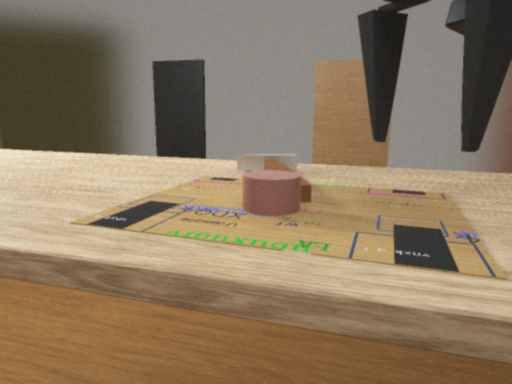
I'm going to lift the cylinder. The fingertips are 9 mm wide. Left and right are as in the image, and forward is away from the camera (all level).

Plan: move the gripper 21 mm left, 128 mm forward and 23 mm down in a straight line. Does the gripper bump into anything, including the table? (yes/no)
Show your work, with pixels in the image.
Path of the gripper's tip: (418, 145) to (354, 155)
Height above the table: 78 mm to 55 mm
Nothing is in the way.
Answer: no
